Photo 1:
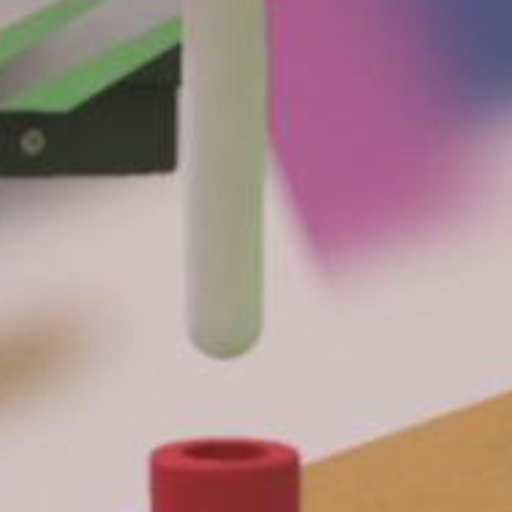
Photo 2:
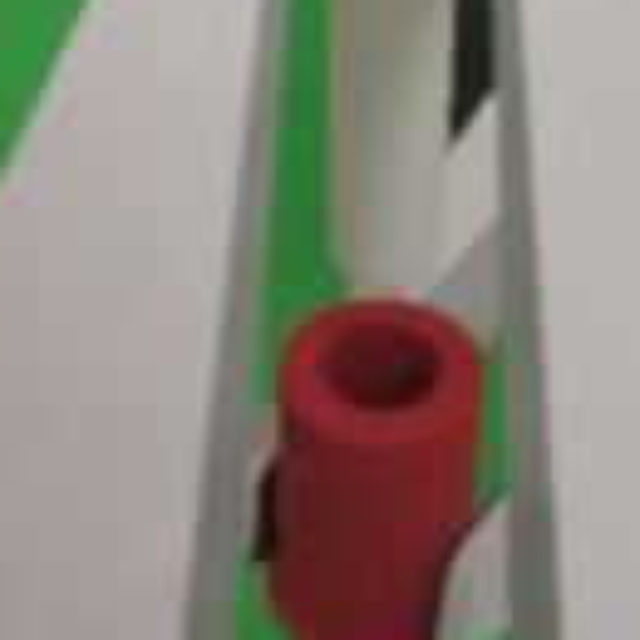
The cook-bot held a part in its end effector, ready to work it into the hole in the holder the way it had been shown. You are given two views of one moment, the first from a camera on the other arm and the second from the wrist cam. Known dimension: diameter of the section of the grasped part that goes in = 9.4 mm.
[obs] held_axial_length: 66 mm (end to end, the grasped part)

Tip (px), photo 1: (224, 359)
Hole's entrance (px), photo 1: (224, 451)
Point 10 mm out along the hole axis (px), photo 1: (224, 369)
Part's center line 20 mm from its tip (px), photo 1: (224, 189)
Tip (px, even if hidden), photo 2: (384, 277)
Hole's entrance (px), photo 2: (381, 366)
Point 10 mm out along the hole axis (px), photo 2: (383, 287)
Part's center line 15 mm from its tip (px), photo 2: (388, 145)
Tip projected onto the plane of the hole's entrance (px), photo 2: (382, 366)
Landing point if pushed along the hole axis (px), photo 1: (224, 451)
